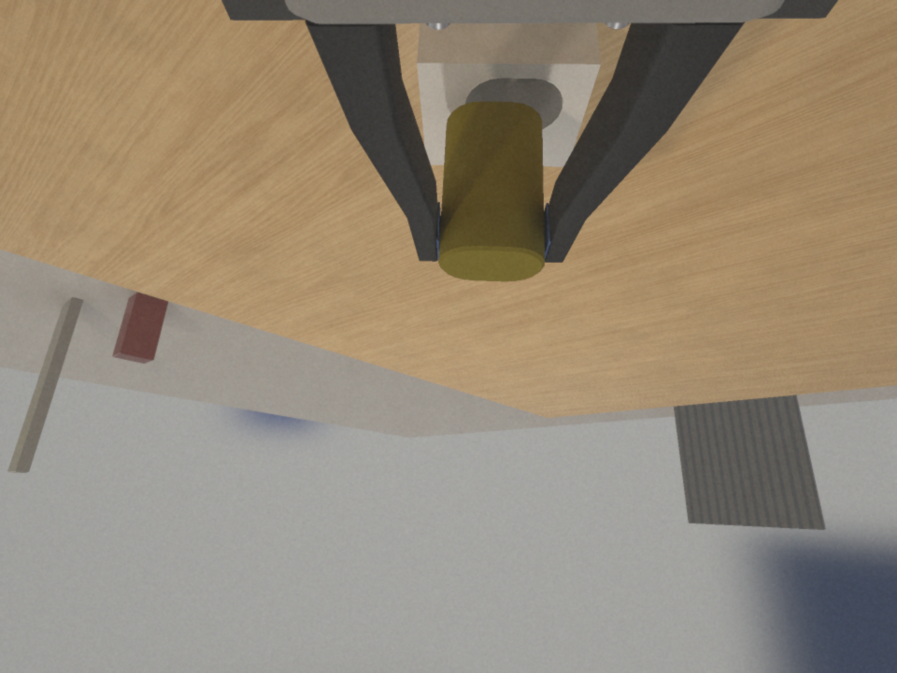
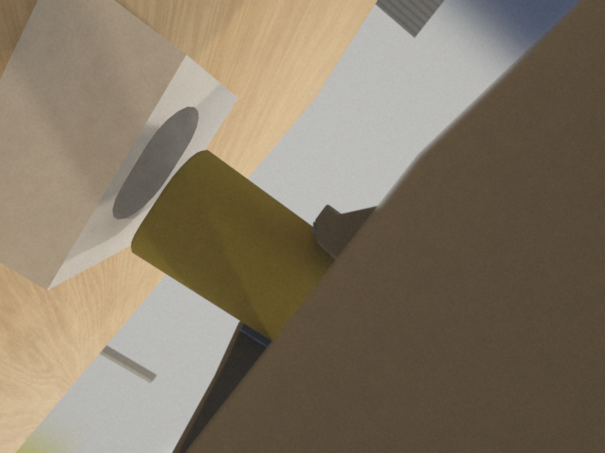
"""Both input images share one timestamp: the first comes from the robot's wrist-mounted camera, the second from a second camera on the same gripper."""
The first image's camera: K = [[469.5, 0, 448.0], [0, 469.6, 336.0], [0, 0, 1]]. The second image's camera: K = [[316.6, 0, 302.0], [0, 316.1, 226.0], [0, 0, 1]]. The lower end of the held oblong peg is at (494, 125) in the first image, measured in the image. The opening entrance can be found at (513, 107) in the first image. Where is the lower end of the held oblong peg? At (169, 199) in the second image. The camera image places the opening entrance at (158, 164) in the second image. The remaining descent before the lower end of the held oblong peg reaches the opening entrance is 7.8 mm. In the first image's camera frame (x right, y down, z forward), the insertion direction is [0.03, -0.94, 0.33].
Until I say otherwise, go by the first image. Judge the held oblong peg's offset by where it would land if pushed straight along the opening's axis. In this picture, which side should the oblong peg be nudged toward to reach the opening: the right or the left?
It should be nudged toward the right.
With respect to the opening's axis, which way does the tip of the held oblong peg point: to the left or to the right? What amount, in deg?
1° right
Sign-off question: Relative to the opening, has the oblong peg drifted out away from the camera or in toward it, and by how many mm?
Out away from the camera, 1.3 mm
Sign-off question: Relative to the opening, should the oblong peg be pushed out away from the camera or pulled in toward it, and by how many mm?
In toward the camera, 1.3 mm
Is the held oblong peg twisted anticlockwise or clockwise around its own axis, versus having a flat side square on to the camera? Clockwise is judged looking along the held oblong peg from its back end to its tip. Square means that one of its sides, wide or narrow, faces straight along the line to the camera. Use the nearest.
Clockwise
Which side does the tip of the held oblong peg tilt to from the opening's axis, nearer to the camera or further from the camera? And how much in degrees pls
2° nearer
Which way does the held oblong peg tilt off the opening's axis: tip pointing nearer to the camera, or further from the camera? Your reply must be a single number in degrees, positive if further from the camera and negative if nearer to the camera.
-2
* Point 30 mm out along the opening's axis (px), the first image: (514, 164)
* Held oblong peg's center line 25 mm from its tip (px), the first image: (493, 174)
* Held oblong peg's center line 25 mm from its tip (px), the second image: (233, 243)
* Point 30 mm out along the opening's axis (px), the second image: (238, 220)
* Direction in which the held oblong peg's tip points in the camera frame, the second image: [-0.80, -0.58, -0.17]
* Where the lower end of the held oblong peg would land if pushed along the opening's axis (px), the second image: (148, 185)
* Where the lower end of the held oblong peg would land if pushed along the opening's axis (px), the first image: (494, 111)
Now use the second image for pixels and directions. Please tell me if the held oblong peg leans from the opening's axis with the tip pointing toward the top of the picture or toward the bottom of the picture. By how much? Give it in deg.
0°
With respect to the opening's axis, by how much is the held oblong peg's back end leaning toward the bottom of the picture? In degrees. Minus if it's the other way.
0
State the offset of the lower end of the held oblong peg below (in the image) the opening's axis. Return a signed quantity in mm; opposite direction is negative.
7.1
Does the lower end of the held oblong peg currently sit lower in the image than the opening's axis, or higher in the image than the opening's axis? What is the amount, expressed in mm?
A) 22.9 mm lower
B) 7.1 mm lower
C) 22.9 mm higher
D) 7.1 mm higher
B
